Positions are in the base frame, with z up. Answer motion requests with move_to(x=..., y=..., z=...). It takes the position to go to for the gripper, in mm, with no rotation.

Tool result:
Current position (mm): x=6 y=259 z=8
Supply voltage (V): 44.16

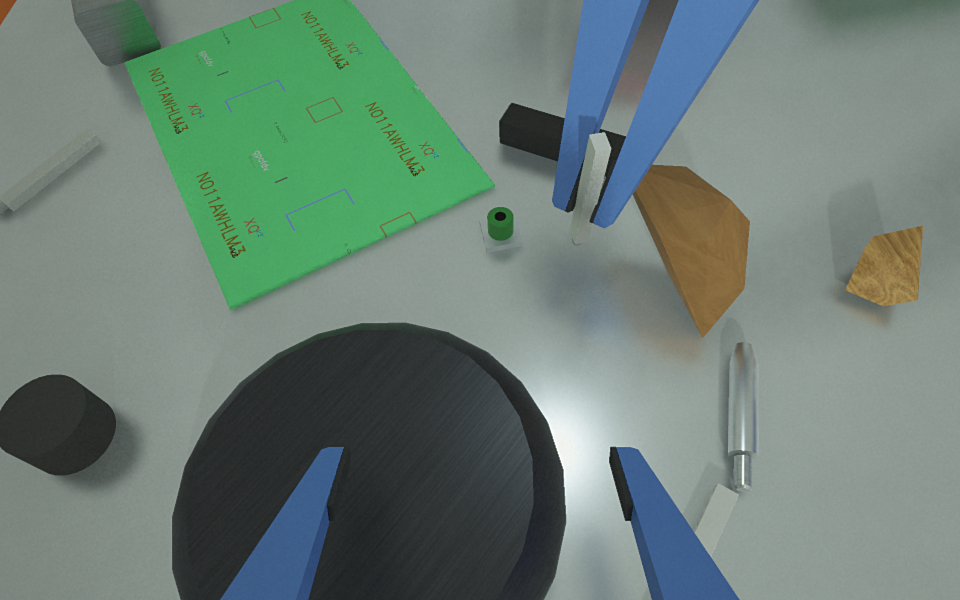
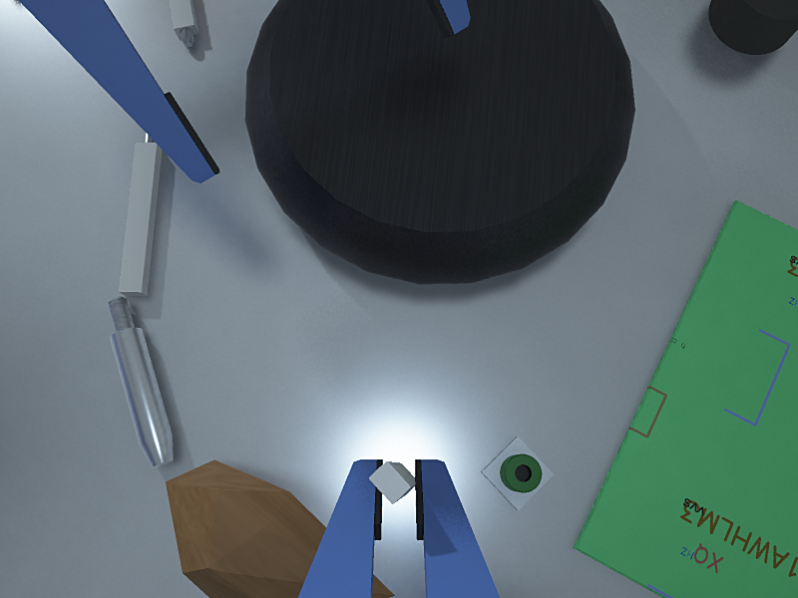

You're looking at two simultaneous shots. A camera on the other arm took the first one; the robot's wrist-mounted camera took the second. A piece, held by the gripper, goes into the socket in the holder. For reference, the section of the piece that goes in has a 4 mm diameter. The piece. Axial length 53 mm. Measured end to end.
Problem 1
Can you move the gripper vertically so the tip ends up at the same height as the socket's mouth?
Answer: move_to(x=6, y=259, z=5)
